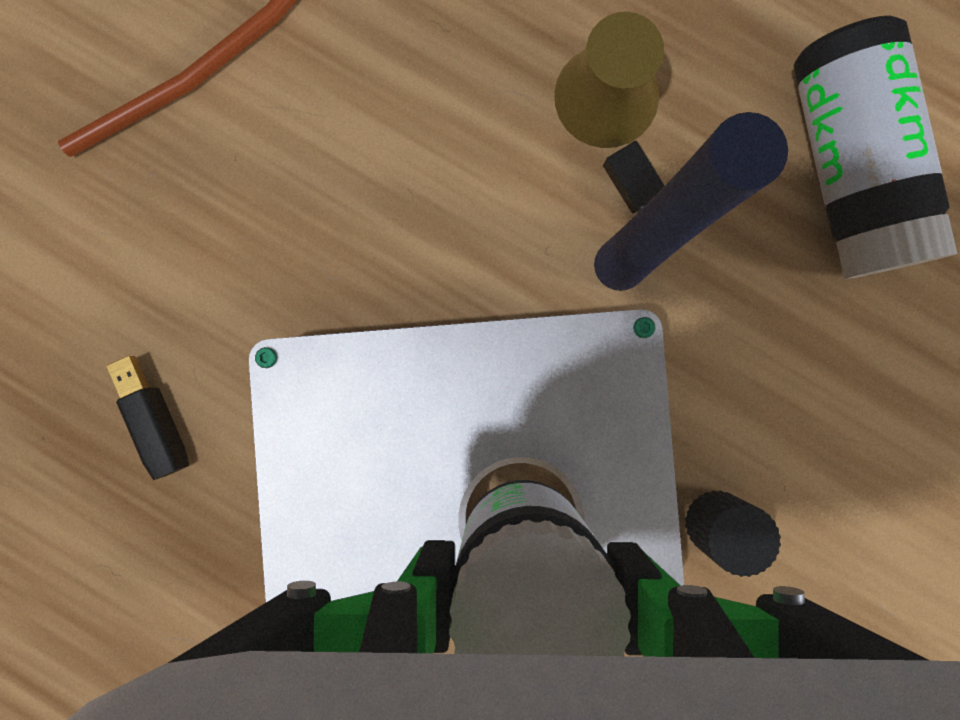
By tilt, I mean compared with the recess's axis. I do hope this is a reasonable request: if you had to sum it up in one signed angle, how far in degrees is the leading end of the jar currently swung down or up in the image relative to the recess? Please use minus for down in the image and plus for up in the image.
-2°

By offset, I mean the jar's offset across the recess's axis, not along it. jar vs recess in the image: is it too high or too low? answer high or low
low

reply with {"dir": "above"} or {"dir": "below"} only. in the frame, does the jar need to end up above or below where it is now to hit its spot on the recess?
{"dir": "above"}
